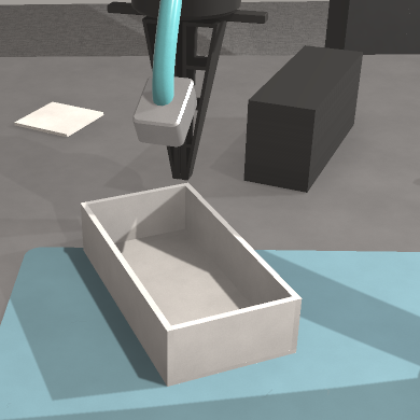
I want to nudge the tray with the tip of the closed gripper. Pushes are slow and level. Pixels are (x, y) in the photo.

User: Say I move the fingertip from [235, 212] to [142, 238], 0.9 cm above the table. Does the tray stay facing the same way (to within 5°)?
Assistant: No
